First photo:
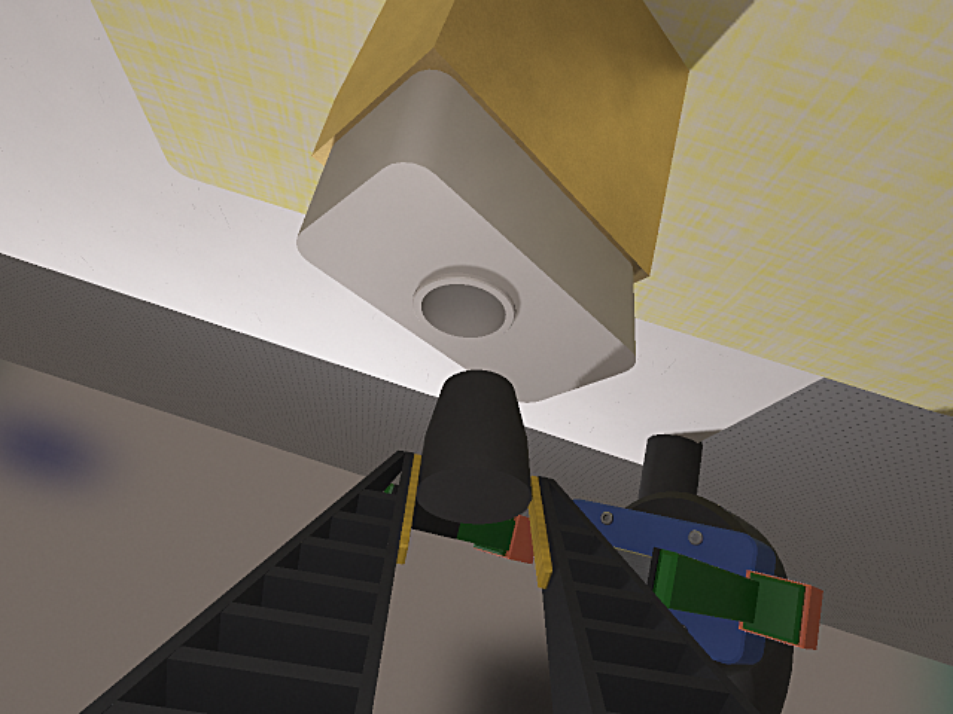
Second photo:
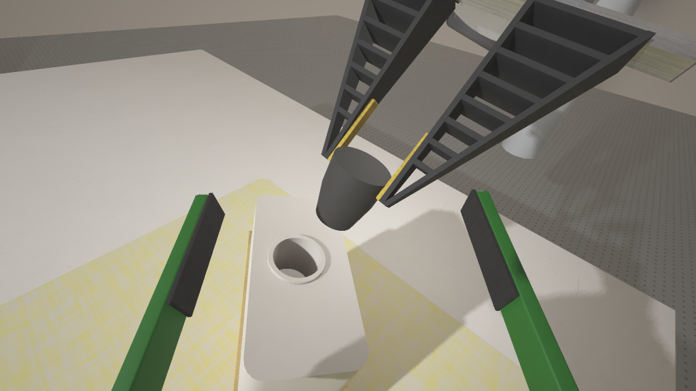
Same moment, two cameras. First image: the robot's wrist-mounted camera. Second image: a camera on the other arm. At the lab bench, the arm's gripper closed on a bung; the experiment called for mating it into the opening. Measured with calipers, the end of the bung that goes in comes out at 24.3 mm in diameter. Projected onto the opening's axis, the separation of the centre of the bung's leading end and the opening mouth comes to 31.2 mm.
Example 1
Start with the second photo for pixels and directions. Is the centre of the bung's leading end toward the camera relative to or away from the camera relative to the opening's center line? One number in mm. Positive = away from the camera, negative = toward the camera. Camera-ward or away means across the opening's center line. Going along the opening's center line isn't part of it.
4
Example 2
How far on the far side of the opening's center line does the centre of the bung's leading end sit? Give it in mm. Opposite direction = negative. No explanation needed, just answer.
4
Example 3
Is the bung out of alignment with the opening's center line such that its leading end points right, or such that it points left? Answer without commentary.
left
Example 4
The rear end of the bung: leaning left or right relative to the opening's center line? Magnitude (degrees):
7° right
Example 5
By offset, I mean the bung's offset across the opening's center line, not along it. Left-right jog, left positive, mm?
10 mm
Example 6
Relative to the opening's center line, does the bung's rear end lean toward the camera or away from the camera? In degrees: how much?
4° away
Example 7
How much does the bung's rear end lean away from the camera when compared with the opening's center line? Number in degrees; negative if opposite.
4
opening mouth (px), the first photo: (463, 312)
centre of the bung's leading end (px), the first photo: (478, 393)
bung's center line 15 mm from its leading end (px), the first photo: (476, 443)
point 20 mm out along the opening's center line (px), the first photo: (453, 369)
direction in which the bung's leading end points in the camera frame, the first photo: [0.04, -0.76, 0.65]
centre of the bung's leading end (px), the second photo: (334, 215)
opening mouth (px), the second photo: (297, 256)
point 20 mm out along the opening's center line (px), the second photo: (305, 230)
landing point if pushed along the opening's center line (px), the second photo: (318, 256)
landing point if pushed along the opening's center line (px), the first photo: (491, 297)
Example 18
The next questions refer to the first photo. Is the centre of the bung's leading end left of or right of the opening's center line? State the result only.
right
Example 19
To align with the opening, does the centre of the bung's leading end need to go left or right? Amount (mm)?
7 mm left
